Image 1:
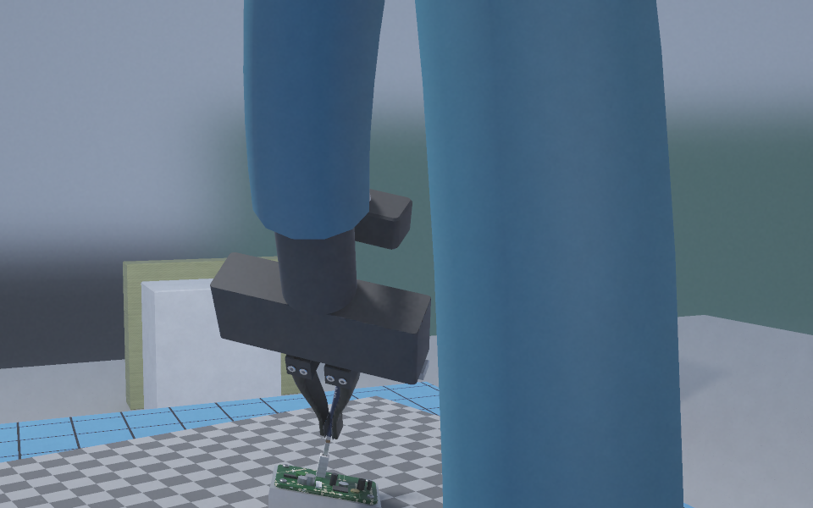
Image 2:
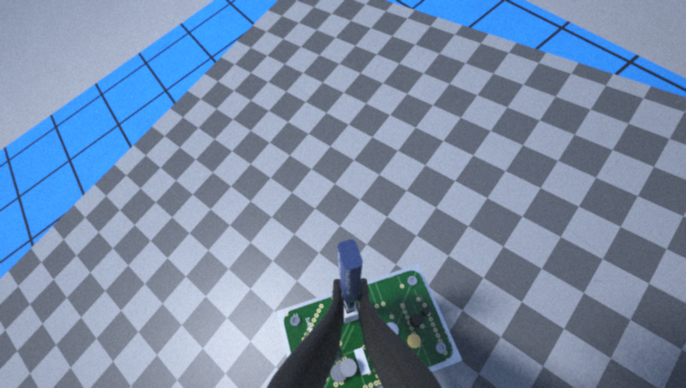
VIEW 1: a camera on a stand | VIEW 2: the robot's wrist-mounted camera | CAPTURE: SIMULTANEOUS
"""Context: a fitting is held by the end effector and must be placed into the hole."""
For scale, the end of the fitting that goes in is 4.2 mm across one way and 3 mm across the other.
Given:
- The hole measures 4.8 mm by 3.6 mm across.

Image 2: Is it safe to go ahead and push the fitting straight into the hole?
Yes. It's lined up and straight, so guide it straight in.
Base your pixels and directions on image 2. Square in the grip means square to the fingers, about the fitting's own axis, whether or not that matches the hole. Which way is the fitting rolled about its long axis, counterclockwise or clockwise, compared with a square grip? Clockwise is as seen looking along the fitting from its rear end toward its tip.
Counterclockwise
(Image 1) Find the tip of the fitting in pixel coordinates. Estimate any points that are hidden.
[325, 454]
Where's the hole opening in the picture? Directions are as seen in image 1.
[324, 454]
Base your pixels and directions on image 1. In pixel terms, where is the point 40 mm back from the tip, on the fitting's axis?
[336, 399]
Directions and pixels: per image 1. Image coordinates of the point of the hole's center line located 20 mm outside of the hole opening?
[330, 427]
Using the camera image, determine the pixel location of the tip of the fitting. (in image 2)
[349, 306]
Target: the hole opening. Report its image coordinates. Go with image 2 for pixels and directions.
[349, 307]
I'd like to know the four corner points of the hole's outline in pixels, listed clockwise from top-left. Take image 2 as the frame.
[343, 303], [351, 300], [354, 311], [346, 313]
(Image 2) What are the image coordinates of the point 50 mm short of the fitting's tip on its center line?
[349, 274]
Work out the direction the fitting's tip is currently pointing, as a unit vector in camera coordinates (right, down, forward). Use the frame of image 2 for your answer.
[0.01, 0.48, 0.88]
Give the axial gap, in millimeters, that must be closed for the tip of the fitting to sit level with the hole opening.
0.2 mm
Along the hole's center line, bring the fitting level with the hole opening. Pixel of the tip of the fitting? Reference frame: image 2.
[349, 306]
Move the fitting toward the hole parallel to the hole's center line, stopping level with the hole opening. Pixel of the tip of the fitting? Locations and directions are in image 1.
[325, 454]
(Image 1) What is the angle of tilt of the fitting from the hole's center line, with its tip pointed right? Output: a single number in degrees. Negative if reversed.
0
